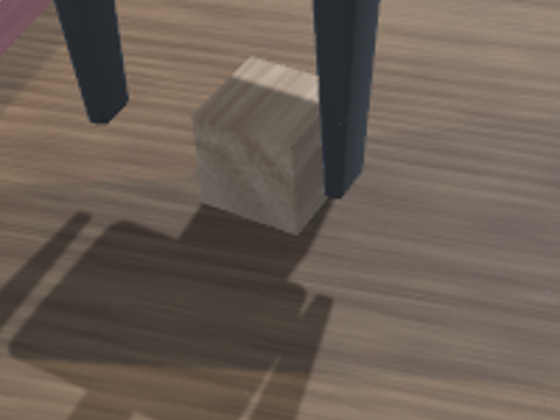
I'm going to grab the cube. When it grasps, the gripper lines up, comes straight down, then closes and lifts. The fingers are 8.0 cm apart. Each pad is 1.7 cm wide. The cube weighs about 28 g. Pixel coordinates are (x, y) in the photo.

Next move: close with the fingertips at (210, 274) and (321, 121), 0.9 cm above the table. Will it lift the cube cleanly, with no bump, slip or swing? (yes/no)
yes
